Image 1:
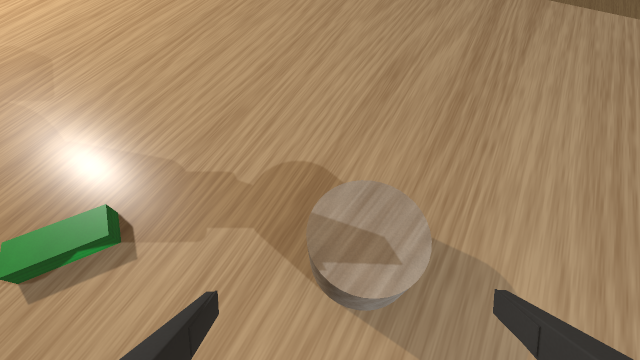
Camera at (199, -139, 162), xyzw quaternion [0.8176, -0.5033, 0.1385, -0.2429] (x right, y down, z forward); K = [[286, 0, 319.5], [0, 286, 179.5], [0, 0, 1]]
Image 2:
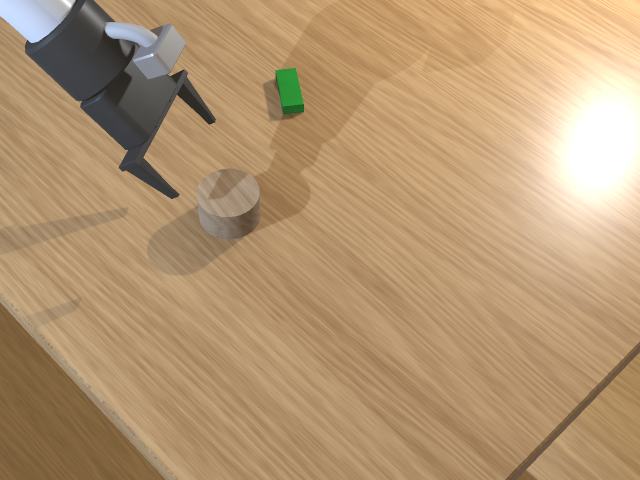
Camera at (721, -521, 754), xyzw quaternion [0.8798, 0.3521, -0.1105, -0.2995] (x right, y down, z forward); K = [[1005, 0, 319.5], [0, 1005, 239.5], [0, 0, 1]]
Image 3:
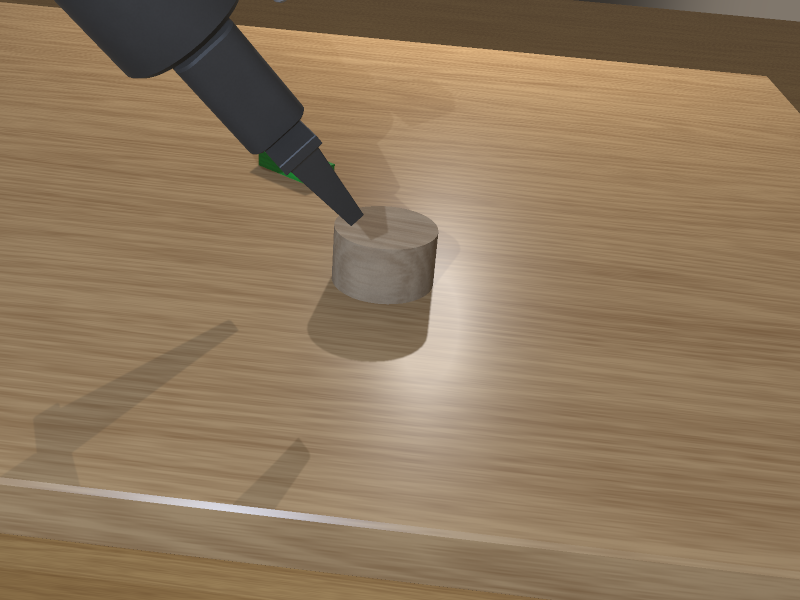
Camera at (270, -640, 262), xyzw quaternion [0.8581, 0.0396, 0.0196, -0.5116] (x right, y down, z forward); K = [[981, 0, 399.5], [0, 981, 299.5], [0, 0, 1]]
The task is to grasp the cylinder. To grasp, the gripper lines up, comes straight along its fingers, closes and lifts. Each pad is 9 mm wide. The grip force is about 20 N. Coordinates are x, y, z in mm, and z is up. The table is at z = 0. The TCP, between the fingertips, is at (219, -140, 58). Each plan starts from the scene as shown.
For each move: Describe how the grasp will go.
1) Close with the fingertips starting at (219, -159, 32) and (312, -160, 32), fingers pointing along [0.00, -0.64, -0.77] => It slips out as the fingers close.
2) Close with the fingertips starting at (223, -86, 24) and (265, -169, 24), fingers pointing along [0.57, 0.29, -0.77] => It's held firmly, and lifts cleanly.
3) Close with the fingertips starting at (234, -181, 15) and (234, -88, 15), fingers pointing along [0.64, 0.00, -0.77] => It slips out as the fingers close.
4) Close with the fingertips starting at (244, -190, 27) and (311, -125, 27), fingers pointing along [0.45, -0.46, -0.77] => It slips out as the fingers close.
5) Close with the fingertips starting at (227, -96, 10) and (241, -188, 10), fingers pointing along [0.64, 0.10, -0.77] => It slips out as the fingers close.
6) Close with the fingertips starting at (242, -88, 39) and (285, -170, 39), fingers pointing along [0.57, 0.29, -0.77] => The fingers miss it, and close on air.
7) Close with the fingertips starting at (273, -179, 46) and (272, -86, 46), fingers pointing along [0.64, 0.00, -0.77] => The fingers miss it, and close on air.
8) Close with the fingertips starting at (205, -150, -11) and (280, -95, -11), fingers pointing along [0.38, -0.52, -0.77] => A finger hits the table on the way in.
